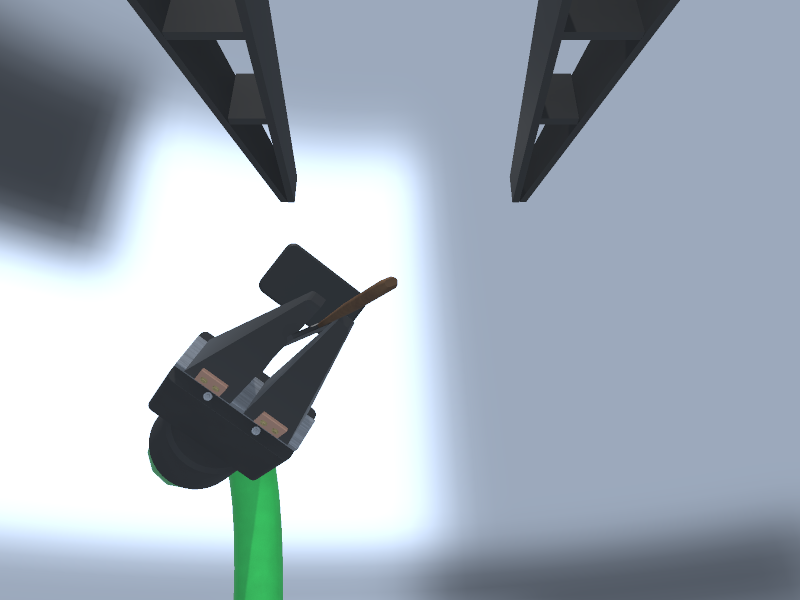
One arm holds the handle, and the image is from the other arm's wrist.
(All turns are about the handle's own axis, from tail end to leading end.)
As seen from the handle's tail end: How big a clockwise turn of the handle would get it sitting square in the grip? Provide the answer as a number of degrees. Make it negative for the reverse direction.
30
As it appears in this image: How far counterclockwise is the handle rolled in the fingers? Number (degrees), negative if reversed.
-30
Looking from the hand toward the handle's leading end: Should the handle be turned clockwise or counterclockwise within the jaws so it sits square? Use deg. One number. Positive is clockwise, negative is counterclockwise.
30
